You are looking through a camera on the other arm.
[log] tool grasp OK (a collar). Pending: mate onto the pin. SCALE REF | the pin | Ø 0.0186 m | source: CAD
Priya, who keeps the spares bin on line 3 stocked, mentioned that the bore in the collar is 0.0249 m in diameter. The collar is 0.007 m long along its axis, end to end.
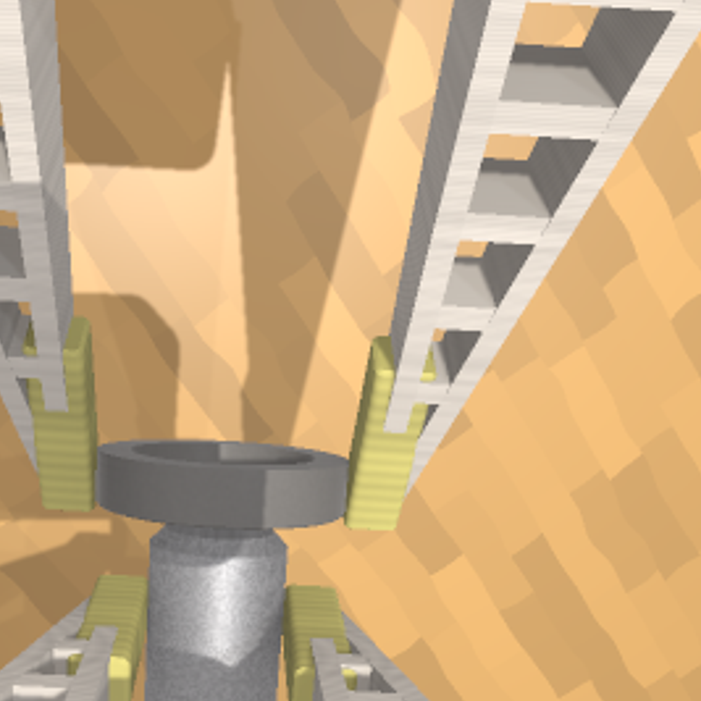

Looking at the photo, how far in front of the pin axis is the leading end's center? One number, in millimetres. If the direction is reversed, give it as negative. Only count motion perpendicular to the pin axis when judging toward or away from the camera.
-1.9
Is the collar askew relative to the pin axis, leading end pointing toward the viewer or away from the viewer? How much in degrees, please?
0°
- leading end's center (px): [220, 505]
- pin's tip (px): [219, 528]
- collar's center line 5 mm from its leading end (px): [222, 469]
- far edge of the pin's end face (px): [220, 518]
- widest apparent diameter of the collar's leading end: 248 px
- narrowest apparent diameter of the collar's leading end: 41 px
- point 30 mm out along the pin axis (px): [232, 293]
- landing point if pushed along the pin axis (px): [219, 525]
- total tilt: 0°
